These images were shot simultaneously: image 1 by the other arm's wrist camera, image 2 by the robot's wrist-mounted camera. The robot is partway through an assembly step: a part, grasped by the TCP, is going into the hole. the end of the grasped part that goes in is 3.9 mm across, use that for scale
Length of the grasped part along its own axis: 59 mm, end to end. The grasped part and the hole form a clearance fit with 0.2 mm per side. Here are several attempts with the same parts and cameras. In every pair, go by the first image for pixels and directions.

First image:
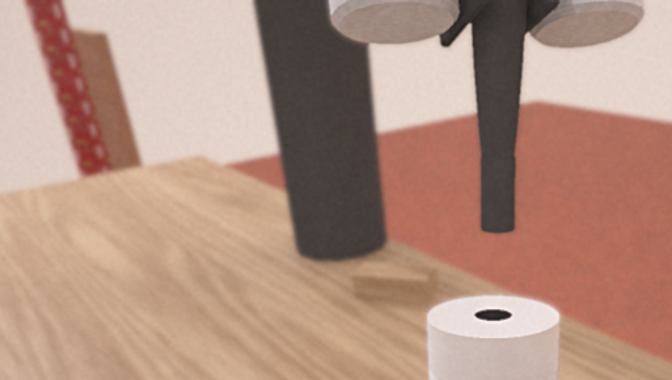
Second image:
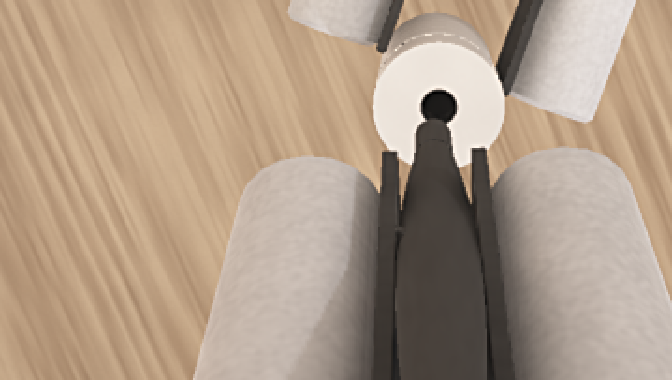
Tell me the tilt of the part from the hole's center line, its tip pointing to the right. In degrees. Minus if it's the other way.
0

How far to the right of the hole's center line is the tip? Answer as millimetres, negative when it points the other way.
0.5

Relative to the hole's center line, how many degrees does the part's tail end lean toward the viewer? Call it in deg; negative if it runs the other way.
0
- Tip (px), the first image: (497, 230)
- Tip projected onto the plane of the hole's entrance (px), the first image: (497, 312)

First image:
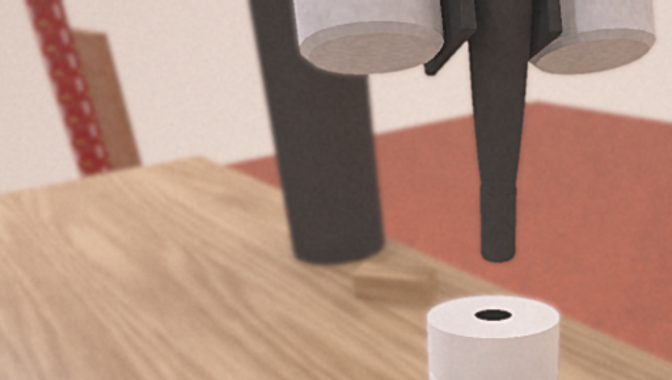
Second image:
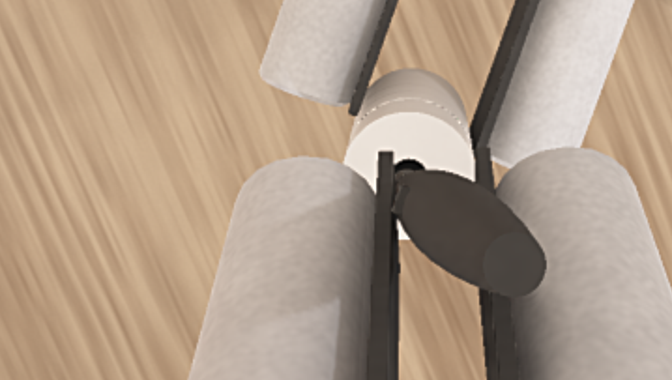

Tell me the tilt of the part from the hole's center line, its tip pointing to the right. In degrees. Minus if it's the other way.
0

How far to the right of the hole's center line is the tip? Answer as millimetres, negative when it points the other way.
0.5

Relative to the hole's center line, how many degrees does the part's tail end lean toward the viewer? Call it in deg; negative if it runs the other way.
17
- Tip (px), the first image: (498, 254)
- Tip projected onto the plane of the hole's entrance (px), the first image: (497, 318)

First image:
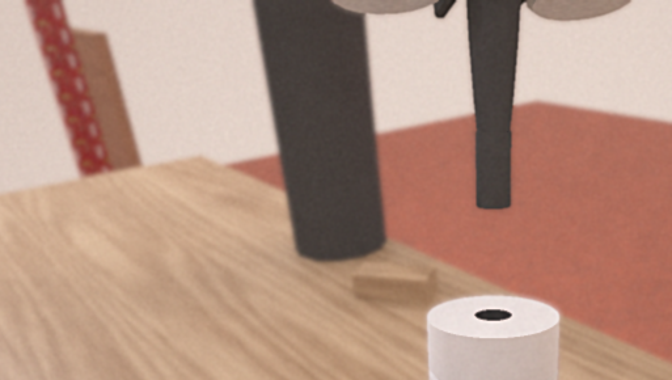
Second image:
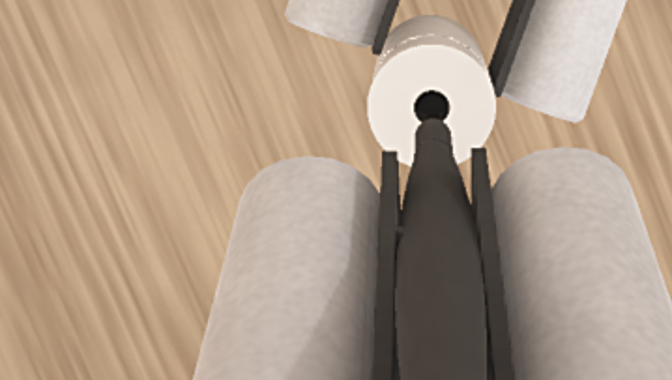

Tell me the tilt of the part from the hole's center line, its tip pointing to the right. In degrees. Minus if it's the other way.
0

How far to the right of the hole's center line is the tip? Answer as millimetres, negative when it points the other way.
0.0

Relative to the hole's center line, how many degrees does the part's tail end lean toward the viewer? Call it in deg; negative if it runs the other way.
0
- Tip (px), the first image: (493, 206)
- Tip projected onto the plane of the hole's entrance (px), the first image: (493, 314)
